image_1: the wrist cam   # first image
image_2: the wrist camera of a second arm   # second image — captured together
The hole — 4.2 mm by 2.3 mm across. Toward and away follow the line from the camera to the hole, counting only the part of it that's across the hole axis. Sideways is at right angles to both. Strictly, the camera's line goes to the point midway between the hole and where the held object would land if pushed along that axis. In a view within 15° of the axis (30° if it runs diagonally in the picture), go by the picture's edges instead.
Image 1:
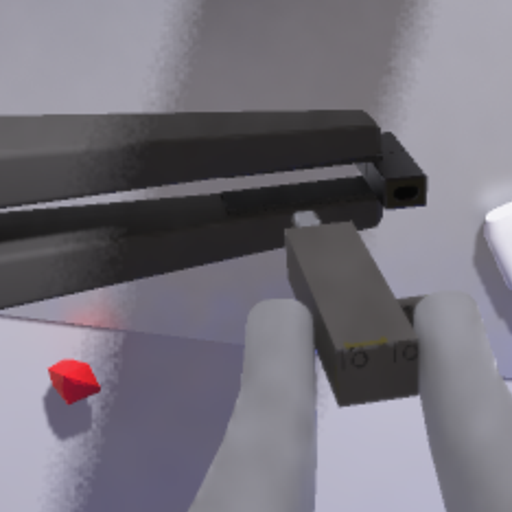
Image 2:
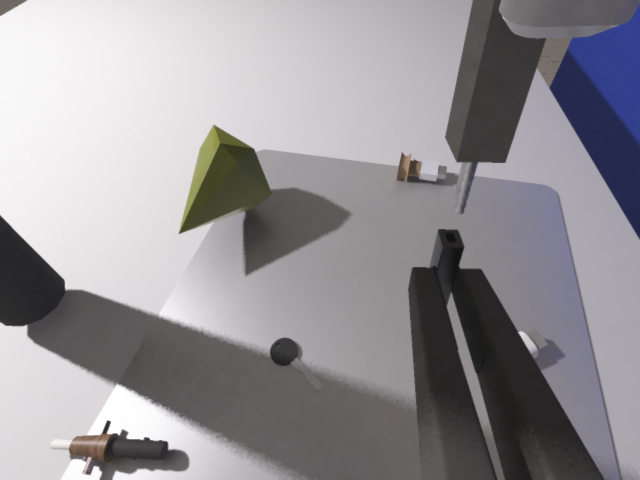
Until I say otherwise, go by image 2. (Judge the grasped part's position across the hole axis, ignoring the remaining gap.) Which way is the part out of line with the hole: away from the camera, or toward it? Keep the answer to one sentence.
It is out of line toward the camera.

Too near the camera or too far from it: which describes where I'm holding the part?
Too near the camera.

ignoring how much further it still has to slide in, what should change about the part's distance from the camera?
make it farther
